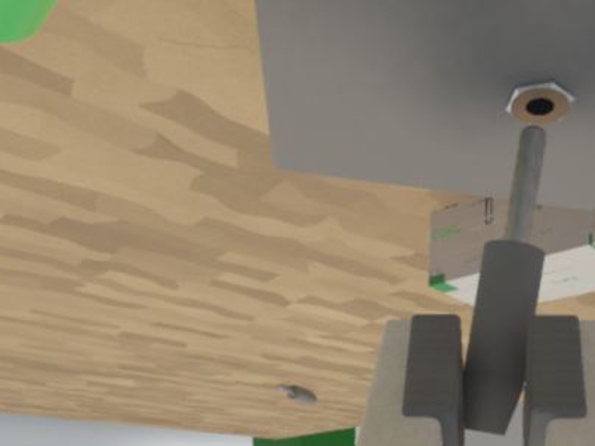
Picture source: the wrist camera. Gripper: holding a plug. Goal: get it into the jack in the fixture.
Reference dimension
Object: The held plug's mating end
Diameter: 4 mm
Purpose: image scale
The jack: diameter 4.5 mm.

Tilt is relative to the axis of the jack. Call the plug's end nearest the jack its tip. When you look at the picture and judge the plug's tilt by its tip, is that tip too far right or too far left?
The tip is too far right.

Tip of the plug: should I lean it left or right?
Left.

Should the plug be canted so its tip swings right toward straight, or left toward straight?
Left

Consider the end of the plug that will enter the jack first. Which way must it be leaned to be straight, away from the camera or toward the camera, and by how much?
Away from the camera, 7°

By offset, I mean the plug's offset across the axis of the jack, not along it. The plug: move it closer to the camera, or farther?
Farther

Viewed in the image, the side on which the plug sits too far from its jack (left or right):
Left

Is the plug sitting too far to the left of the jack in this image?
Yes
